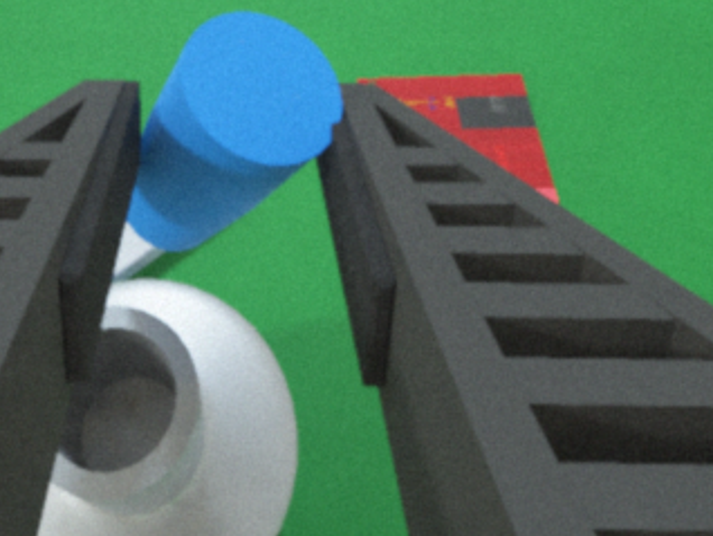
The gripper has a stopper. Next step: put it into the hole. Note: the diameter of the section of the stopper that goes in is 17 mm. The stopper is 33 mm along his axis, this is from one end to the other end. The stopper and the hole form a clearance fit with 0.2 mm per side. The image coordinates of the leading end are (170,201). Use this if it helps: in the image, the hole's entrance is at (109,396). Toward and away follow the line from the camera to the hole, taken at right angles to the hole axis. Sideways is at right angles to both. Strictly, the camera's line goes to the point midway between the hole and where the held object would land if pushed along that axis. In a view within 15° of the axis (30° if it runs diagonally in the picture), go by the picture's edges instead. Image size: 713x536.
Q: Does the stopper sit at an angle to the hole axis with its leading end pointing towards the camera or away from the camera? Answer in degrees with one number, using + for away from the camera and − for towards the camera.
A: +8
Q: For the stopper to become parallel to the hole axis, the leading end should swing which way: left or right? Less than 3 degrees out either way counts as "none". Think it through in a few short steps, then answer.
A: Leading end at (170,201)
30 mm back along its center line: (253,97)
If it were straight, that would be at (154,87)
The difference has a component of 90.7 px right
At about 9.39 px/mm, that's 90.7 / 9.39 = 9.7 mm
Its top leans asin(9.7 / 30) = 19° that way, so its leading end points left
=> right
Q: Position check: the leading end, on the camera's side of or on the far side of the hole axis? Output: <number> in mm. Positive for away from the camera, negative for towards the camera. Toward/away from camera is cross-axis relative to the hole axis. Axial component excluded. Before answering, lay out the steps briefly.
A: Leading end at (170,201), hole at (109,396)
Gap along the axis ≈ 8.6 mm
Pushed straight in, it lands at (174,224)
Its miss has a component of 138.9 px away from the camera
Scale that way ≈ 7.21 px/mm
Offset = 138.9 / 7.21 = 19.3 mm
=> +19.3
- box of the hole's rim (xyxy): [42, 327, 176, 472]
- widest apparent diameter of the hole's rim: 148 px
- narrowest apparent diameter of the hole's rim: 132 px
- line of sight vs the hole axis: 12 degrees
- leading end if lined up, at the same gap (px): (100,383)
